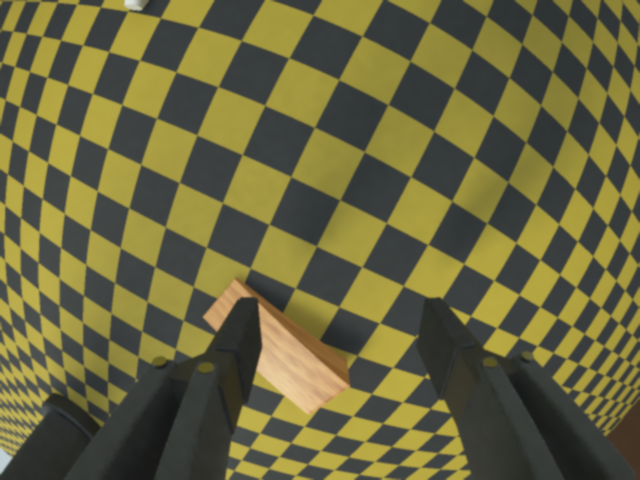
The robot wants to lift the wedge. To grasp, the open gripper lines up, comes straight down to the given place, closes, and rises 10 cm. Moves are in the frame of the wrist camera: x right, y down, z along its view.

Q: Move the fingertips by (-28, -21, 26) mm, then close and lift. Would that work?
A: No

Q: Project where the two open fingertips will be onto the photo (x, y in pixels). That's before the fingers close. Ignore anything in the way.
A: (217, 268) and (352, 271)
